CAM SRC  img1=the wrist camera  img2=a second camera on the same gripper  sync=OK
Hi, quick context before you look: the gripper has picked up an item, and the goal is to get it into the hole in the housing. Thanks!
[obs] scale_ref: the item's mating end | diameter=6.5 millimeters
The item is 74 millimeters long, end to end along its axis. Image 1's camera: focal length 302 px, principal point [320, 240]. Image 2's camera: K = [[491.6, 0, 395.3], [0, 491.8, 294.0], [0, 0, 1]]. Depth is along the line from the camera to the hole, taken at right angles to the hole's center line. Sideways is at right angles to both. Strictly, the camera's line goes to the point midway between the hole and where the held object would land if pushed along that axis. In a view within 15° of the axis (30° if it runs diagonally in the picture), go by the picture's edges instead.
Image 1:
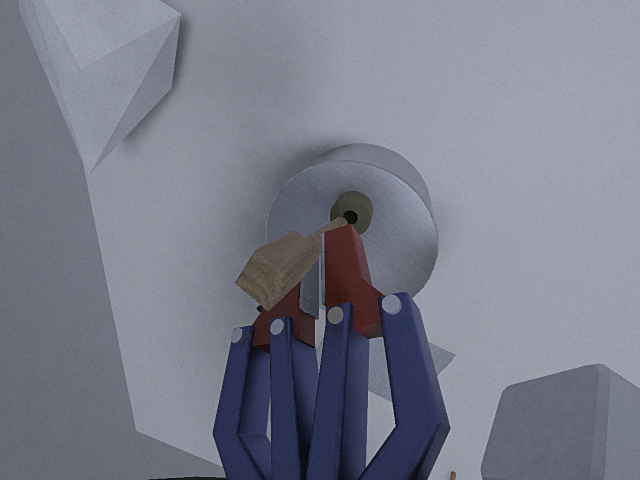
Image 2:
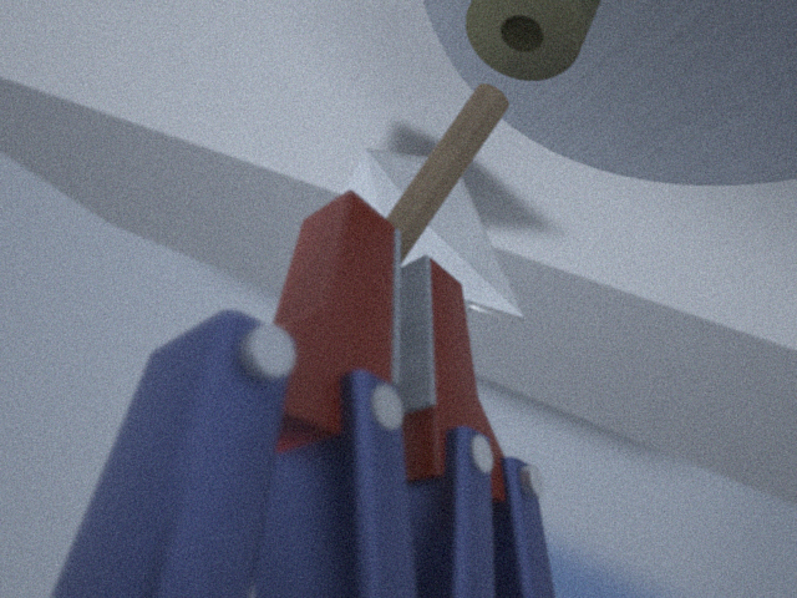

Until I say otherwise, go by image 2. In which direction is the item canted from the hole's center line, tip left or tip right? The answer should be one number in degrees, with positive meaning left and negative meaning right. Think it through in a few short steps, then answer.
Tip at [492, 97]
20 mm back along its center line: [427, 192]
If it were straight, that would be at [448, 196]
The difference has a component of 20.9 px left
At about 6.15 px/mm, that's 20.9 / 6.15 = 3.4 mm
Its back end leans asin(3.4 / 20) = 10° that way, so its tip points right
Answer: -10

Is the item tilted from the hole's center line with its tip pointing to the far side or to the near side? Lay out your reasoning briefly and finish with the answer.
If it were straight, the item would be seen about 52° from end-on
It's seen about 61° from end-on
Its back end leans 61 - 52 = 9° to the far side, so its tip points to the near side
Answer: Near side

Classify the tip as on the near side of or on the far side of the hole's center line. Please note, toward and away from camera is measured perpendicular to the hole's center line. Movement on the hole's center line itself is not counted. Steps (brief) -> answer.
Image 2: tip at [492, 97], hole at [521, 35]
Image 1: tip at [340, 223], hole at [350, 217]
Let g be the gap along the axis, d the offset away from image 2's camera, and s the offset to the right in image 2
s ≈ -0.1 mm
In image 2 it looks 10.0 mm out along the axis: 0.72 g + 0.7 d = 10.0
In image 1 it looks -2.8 mm across the axis (right is positive): -1.0 d - 0.09 s = -2.8
Solving: g = 11.2 mm, d = 2.8 mm
Answer: Far side

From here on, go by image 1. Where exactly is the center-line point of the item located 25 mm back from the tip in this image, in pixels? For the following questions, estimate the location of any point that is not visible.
[324, 235]

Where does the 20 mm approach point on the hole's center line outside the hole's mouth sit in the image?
[342, 235]

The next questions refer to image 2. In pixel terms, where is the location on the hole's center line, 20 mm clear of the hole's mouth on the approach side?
[478, 130]

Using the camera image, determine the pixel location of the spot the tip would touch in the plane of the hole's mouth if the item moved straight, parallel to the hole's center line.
[515, 47]

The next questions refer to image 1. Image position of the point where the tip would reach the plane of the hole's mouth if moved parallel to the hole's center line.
[344, 215]

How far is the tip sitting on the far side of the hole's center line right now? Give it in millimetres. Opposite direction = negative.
-0.3
